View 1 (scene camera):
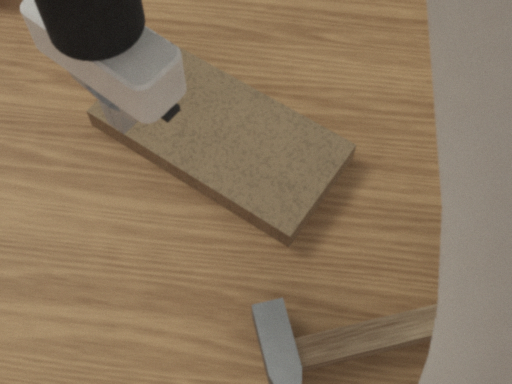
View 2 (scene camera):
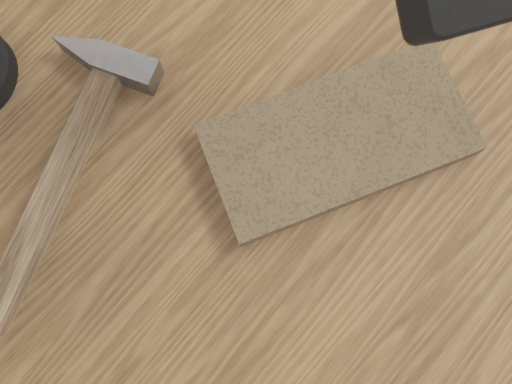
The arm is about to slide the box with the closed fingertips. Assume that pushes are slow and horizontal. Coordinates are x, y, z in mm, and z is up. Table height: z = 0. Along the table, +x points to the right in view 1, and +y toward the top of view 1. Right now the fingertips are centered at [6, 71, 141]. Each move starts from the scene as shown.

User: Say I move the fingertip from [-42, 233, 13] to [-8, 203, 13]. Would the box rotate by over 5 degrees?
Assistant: No

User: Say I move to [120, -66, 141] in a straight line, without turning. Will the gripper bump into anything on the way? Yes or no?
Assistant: No

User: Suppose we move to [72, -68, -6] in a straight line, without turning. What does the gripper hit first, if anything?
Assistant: The table

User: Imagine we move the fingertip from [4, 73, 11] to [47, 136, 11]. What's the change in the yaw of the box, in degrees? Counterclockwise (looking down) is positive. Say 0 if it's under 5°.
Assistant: 0

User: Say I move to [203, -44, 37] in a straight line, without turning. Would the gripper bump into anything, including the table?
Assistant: No

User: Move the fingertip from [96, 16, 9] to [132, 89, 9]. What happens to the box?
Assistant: It slides, and turns counterclockwise by about 20° (seen from above).

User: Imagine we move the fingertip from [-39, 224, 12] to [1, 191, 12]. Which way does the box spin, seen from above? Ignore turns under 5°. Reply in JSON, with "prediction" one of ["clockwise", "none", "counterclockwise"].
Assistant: {"prediction": "none"}

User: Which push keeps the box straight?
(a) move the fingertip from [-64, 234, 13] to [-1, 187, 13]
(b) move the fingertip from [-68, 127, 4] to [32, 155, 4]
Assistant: (a)

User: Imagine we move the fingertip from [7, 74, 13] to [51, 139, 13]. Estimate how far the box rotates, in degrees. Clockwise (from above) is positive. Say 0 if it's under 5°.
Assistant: 0

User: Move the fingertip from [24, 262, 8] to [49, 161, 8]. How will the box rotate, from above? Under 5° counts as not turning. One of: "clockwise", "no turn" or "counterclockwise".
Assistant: counterclockwise

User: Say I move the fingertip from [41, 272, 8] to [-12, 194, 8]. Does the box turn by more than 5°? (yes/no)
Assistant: yes

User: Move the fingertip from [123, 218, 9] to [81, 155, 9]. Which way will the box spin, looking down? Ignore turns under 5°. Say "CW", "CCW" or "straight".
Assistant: CW

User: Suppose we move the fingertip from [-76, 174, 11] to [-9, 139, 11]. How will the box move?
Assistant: It slides, and turns counterclockwise by about 10° (seen from above).

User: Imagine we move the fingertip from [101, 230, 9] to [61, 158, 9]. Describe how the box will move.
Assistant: It slides along with almost no turn.

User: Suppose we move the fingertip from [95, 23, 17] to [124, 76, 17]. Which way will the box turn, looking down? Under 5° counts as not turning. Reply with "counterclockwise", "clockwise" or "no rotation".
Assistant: counterclockwise
